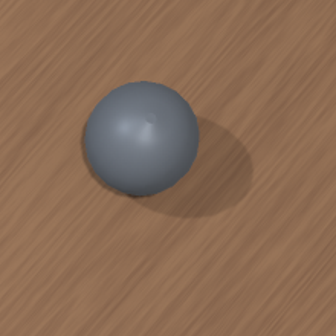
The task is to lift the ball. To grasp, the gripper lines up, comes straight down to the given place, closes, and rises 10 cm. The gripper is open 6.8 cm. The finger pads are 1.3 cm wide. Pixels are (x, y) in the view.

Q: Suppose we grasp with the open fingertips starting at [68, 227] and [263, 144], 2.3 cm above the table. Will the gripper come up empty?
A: Yes
